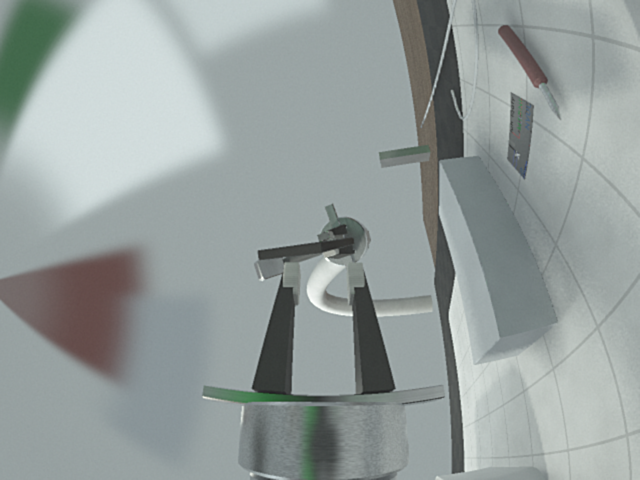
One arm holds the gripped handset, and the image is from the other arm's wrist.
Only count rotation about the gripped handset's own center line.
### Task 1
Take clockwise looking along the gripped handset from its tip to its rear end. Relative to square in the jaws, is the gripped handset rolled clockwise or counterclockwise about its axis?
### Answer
Clockwise

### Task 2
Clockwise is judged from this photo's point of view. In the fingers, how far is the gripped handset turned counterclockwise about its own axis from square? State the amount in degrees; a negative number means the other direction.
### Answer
-12
